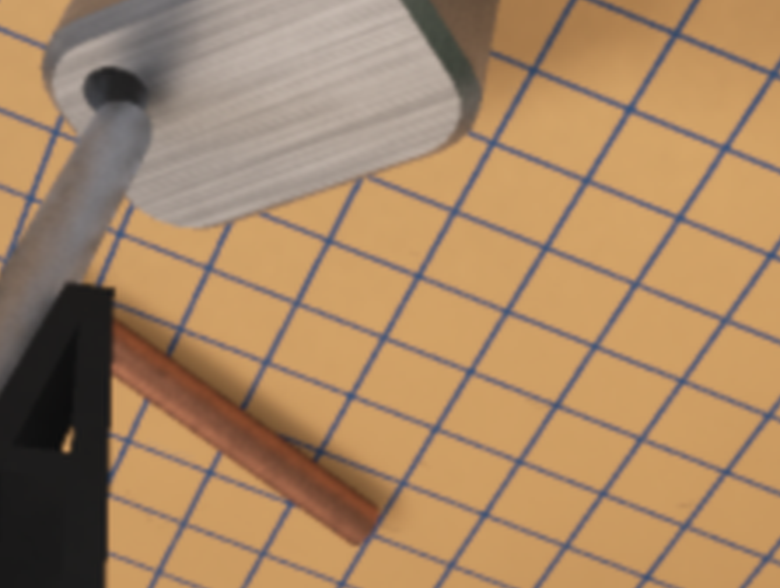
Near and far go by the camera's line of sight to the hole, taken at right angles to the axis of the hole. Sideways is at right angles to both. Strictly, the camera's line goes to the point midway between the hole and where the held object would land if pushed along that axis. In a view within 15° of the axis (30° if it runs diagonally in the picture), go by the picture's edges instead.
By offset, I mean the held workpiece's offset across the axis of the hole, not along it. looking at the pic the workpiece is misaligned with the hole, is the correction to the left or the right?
to the left

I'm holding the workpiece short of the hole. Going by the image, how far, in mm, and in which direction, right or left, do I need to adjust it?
2.3 mm, left

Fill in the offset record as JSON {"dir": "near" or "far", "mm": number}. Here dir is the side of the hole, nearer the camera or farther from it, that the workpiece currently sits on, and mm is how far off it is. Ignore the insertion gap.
{"dir": "far", "mm": 1.5}

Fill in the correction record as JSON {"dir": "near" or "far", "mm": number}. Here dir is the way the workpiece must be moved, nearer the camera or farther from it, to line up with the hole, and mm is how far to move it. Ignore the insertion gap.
{"dir": "near", "mm": 1.5}

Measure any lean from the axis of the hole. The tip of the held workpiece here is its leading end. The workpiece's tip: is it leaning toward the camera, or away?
away

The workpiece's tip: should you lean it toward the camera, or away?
toward

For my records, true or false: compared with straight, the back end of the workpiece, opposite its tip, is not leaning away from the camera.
True
